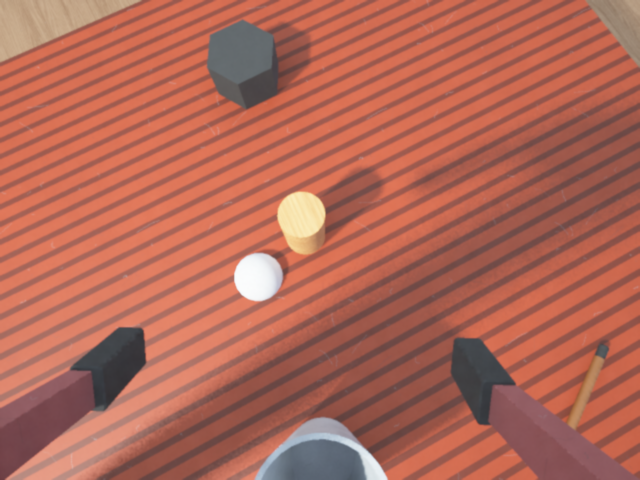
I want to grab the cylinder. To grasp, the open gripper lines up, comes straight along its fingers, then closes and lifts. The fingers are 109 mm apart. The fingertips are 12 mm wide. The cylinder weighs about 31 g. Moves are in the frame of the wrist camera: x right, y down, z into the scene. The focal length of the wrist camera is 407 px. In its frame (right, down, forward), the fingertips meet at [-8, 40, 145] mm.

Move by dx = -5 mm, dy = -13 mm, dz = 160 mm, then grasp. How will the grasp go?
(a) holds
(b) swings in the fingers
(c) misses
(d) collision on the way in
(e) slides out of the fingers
c

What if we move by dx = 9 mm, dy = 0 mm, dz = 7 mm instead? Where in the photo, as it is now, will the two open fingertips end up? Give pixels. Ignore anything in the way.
[178, 341] and [470, 350]

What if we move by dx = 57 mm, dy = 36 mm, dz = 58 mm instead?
[308, 387] and [528, 395]

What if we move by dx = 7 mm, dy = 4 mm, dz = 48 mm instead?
[204, 327] and [433, 334]

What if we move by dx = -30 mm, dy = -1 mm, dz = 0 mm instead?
[63, 344] and [367, 354]

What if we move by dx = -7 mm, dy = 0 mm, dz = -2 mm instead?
[123, 347] and [433, 357]

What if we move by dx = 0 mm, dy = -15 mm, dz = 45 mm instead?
[187, 288] and [420, 295]

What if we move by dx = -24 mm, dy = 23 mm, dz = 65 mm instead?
[151, 358] and [362, 365]

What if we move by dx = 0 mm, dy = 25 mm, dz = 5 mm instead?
[152, 409] and [446, 419]
